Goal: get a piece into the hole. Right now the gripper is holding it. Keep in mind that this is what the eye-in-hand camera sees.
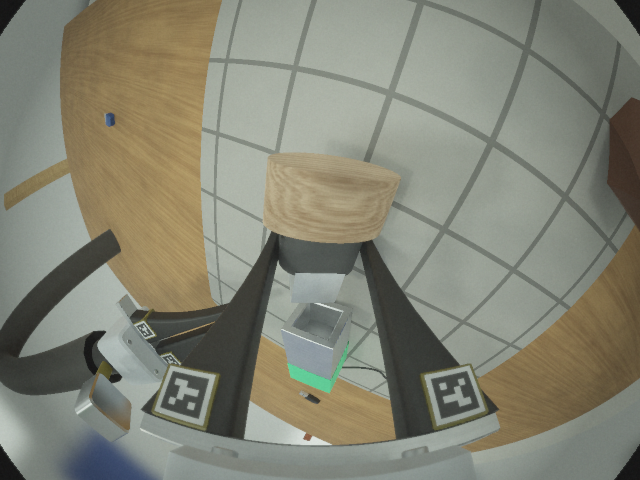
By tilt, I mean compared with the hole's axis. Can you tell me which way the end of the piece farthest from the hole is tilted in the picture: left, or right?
Right
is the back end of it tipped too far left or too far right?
right
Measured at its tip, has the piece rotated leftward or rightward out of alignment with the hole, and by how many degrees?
Leftward, 10°
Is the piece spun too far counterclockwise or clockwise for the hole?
Counterclockwise
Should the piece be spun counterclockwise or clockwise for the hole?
Clockwise
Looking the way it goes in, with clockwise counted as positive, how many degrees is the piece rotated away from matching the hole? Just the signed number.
-33
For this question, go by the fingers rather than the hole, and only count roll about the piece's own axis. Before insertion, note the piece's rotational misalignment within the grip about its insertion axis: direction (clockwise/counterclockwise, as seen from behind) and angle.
Counterclockwise, 9°
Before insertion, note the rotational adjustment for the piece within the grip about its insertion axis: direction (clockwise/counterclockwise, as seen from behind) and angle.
Clockwise, 9°
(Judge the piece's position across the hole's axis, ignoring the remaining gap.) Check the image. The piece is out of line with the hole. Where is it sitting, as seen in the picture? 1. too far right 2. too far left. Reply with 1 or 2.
2
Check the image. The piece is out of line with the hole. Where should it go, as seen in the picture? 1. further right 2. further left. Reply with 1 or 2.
1
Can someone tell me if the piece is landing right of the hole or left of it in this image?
It's landing left of it.
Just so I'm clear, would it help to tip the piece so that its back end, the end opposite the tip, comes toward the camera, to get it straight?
No
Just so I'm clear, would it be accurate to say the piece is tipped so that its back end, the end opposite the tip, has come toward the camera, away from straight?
Yes
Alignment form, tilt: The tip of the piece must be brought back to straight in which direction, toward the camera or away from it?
The tip must be brought back 5° toward the camera.
